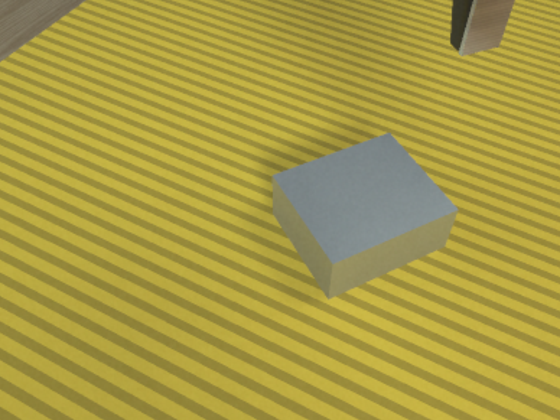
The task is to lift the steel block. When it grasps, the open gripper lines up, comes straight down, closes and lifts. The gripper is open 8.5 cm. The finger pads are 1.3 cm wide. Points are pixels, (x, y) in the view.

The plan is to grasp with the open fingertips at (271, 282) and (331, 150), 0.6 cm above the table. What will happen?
It slips out as the fingers close.
